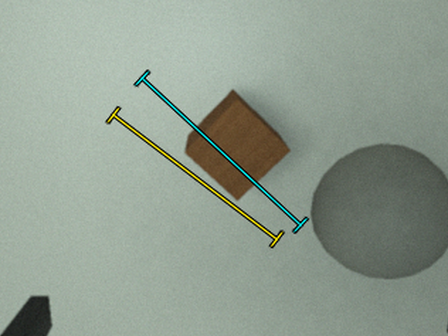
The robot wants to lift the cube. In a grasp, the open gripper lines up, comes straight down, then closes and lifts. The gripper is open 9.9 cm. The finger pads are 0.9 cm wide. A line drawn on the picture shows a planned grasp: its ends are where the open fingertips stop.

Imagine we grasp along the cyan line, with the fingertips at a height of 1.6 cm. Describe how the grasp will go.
It's held firmly, and lifts cleanly.
